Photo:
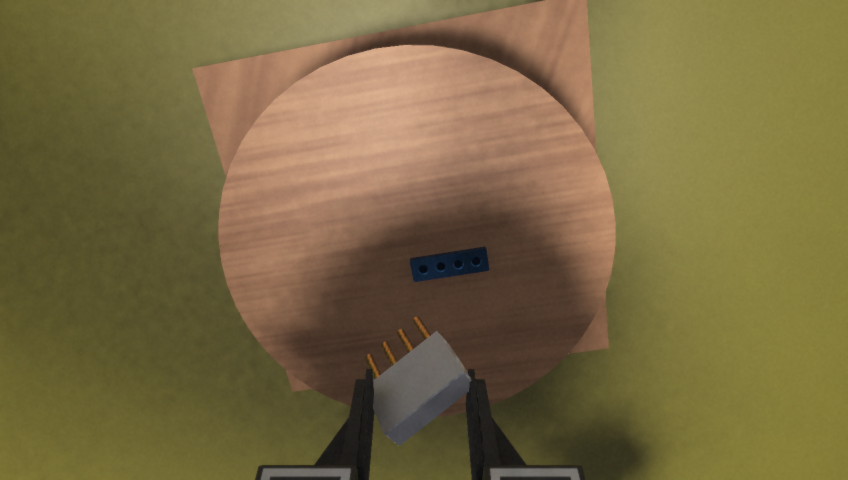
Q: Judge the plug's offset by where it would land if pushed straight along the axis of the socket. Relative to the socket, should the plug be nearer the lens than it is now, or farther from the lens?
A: Nearer

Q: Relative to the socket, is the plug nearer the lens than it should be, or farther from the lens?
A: Farther

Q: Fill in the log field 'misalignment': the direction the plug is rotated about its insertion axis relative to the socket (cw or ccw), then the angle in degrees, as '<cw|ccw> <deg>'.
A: ccw 24

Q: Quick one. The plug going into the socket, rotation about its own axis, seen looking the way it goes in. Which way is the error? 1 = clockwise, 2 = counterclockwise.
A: 2

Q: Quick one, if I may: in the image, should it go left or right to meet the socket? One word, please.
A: right

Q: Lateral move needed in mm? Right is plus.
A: 14.3 mm

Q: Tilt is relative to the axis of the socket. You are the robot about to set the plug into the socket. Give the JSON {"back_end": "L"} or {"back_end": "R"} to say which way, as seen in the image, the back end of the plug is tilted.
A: {"back_end": "R"}

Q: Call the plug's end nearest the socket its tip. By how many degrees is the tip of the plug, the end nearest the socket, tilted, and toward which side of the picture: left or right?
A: 23° to the left

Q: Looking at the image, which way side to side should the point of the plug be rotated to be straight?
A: Right

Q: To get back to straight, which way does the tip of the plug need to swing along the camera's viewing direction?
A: Away from the camera

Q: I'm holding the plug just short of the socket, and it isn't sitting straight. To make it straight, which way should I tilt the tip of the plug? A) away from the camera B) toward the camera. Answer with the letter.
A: A

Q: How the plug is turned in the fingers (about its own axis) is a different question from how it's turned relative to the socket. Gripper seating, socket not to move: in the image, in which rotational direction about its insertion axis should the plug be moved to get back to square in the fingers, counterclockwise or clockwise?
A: Clockwise

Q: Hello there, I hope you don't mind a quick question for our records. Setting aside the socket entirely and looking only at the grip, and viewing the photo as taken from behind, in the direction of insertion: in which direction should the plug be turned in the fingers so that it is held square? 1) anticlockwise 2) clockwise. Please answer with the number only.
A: 2
